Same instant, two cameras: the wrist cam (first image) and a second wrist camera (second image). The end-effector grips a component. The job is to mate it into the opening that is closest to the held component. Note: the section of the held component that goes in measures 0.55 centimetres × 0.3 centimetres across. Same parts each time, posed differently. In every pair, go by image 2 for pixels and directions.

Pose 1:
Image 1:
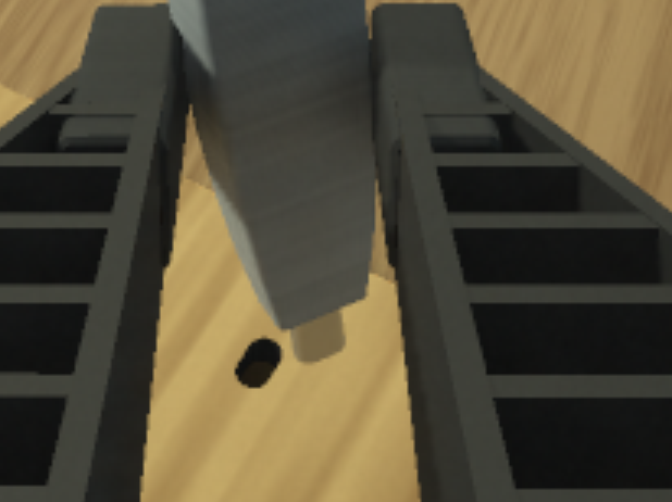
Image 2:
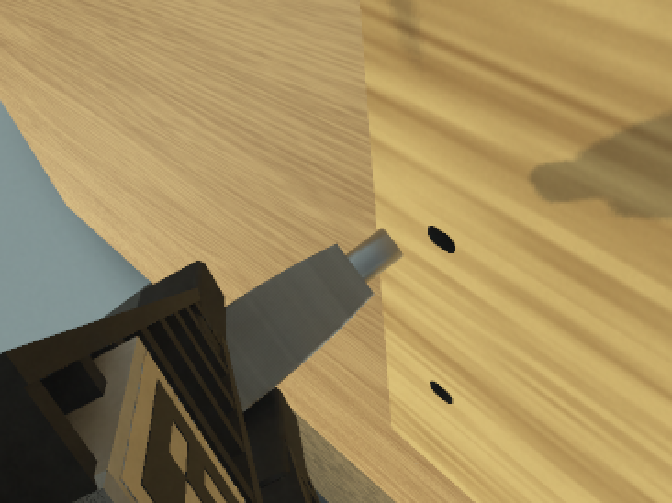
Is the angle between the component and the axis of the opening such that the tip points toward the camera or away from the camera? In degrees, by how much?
21.2° toward
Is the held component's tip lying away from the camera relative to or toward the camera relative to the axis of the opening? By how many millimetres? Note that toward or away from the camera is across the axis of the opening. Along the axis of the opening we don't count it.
5 mm toward
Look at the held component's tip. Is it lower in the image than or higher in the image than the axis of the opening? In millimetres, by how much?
4 mm higher
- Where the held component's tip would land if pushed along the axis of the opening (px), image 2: (443, 208)

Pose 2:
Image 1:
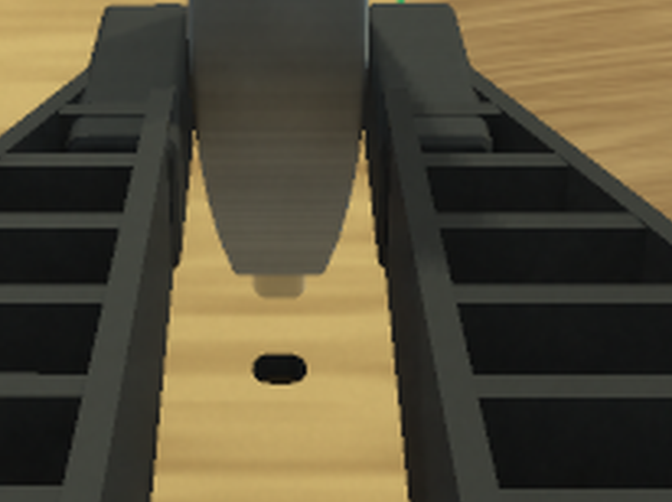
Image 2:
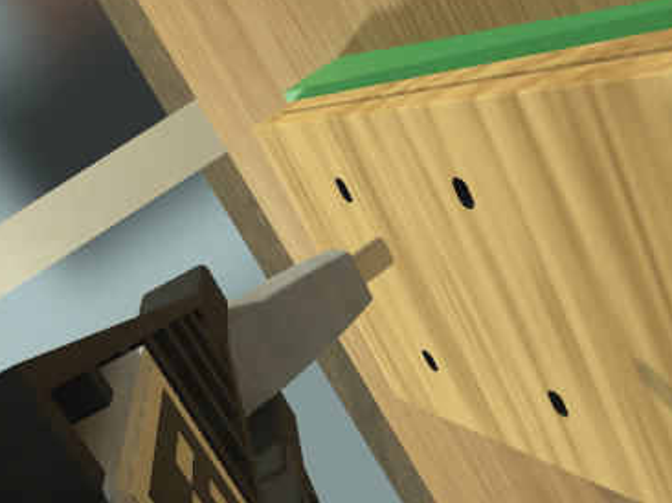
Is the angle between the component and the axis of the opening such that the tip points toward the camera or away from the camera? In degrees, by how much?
0.0°
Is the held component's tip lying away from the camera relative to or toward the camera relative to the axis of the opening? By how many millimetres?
0 mm
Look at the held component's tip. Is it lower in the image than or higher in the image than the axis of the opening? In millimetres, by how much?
0 mm
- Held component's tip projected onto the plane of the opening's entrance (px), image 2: (463, 193)

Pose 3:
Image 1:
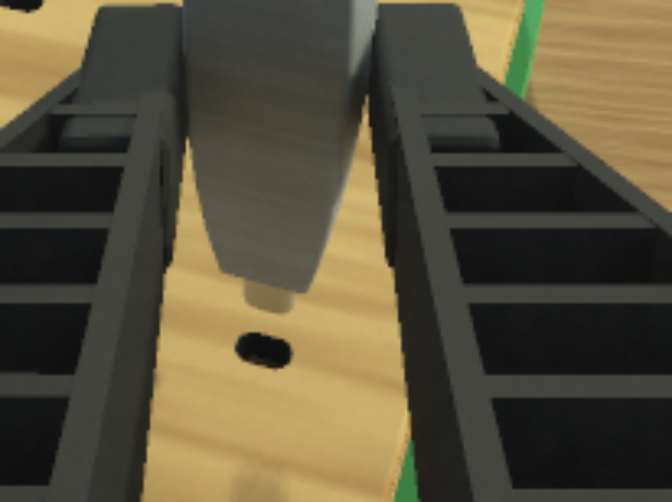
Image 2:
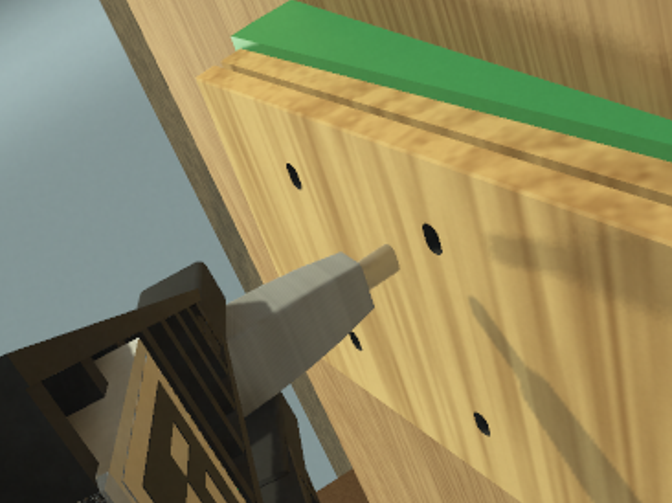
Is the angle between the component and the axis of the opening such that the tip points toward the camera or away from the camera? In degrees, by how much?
2.1° toward
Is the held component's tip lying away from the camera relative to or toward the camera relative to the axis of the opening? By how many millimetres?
2 mm away
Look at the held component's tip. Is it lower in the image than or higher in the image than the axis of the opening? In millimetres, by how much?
1 mm higher
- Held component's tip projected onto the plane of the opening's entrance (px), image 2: (422, 235)

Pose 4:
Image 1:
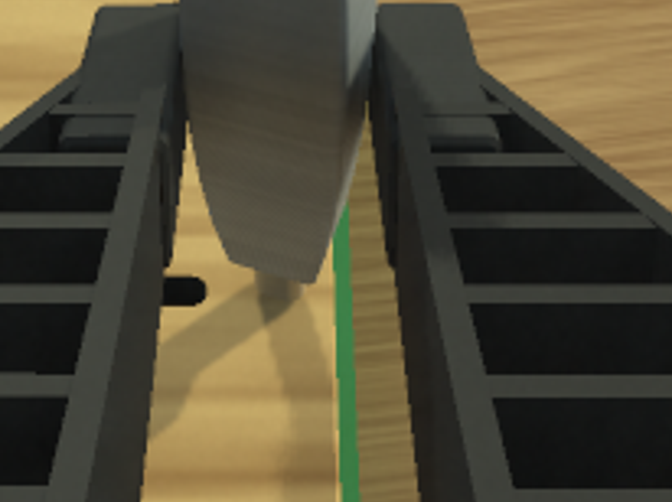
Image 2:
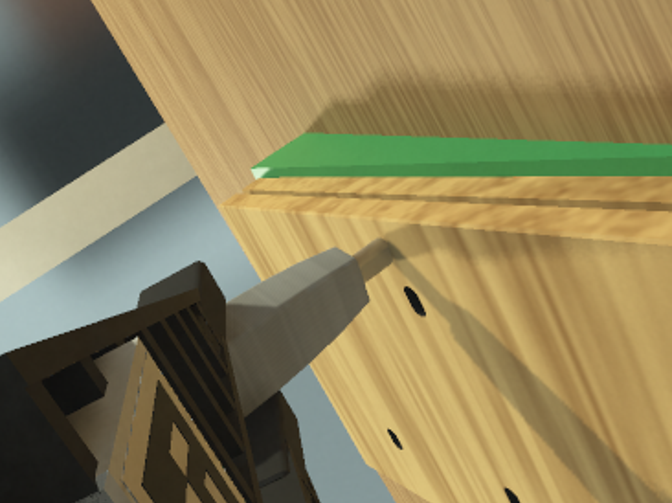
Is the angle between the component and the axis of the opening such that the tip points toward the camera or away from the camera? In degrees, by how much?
0.0°
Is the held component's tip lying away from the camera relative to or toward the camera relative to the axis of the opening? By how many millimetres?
4 mm toward
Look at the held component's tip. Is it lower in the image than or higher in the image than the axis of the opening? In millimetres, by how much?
10 mm higher
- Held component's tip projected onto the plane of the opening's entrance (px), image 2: (387, 248)
